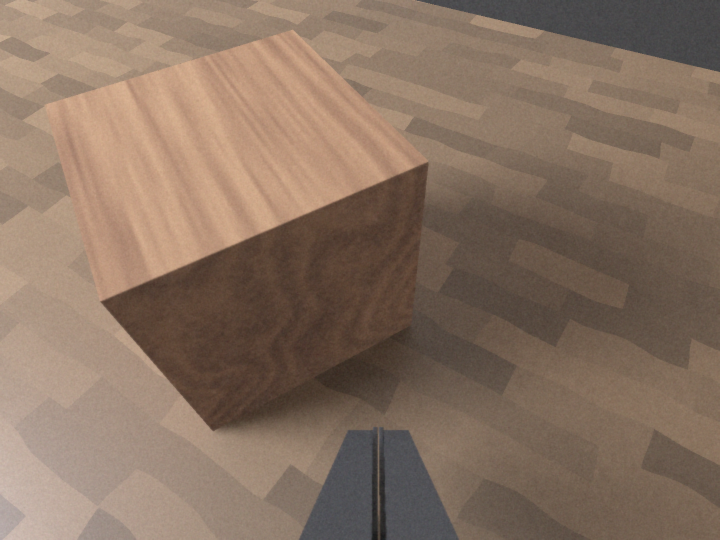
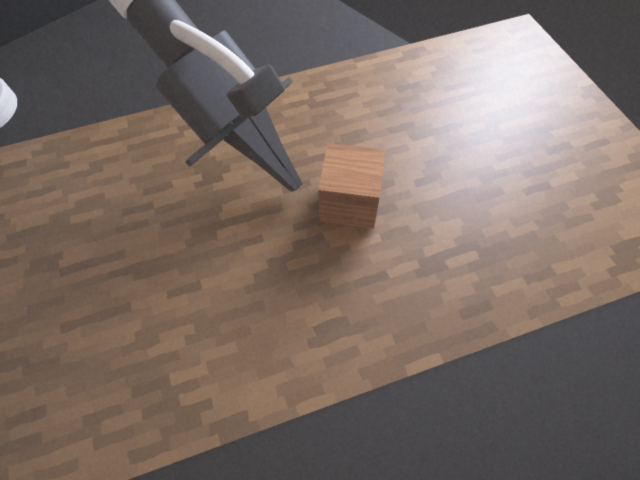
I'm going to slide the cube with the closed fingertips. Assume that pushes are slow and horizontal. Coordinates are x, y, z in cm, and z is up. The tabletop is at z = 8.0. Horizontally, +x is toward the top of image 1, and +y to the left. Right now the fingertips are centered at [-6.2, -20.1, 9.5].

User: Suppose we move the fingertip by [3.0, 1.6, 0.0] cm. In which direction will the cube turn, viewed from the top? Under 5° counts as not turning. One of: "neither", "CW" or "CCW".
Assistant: neither

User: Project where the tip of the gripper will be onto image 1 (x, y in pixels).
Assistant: [304, 318]
